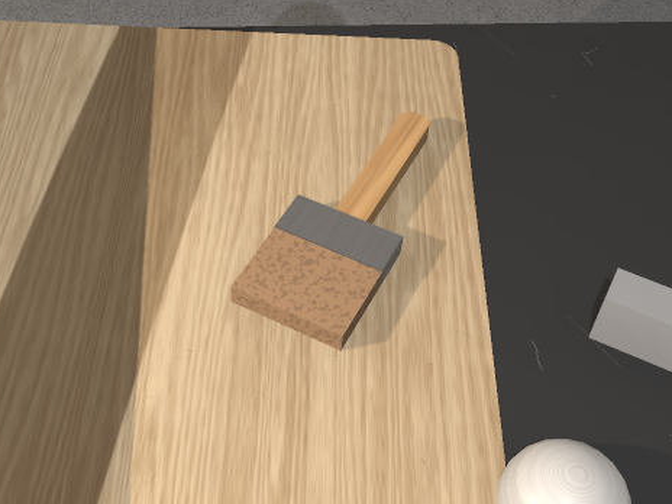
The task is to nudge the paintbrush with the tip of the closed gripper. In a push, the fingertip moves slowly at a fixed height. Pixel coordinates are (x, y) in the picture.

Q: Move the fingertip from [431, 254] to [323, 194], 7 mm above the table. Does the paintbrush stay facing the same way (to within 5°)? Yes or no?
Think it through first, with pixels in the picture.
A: In the picture, it goes mostly left.
The center of mass is at [341, 234].
The push's line passes above the center of mass.
Pushing left, above the center of mass, turns it counterclockwise.
Answer: No
